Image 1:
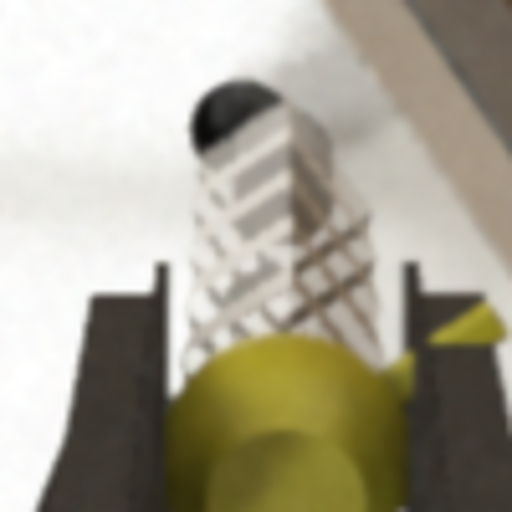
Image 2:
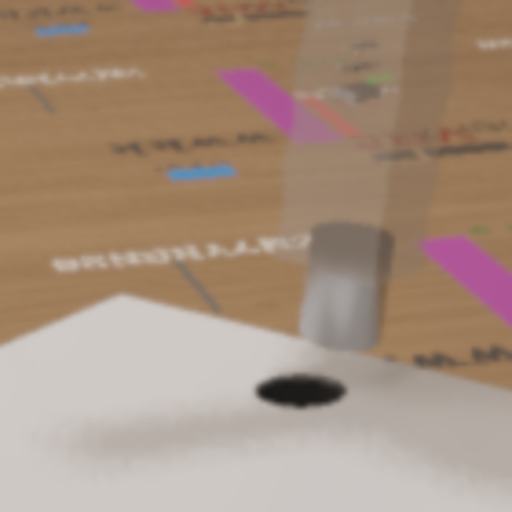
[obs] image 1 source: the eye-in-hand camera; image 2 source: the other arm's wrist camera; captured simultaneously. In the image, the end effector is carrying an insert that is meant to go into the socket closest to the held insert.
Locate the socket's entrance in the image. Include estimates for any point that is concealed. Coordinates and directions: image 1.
x=241, y=130
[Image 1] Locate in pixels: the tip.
x=283, y=151
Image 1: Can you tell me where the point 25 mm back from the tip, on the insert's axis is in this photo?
x=284, y=261
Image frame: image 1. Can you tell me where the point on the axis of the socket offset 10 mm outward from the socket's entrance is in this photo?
x=228, y=167
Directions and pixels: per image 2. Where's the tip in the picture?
x=339, y=337
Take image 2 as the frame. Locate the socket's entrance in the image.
x=300, y=390
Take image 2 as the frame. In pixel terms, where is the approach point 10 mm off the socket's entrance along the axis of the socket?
x=300, y=302
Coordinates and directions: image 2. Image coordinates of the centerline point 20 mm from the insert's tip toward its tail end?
x=363, y=155
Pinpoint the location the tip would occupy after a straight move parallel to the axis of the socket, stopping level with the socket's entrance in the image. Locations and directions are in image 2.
x=339, y=385
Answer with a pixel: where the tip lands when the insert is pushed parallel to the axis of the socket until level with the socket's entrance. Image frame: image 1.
x=289, y=131
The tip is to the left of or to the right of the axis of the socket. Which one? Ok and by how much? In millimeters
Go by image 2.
Right, 4.1 mm
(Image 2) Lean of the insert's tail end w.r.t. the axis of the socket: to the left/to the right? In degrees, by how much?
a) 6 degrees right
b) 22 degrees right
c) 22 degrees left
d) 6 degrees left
a
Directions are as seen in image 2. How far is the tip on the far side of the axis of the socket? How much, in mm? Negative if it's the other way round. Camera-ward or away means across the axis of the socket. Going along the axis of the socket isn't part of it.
1.6
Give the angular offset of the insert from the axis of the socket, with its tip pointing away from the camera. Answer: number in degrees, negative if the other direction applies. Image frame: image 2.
-1
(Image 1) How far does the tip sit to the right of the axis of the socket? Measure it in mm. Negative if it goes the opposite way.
4.2
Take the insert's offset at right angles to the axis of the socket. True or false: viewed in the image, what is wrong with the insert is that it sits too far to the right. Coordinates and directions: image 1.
True
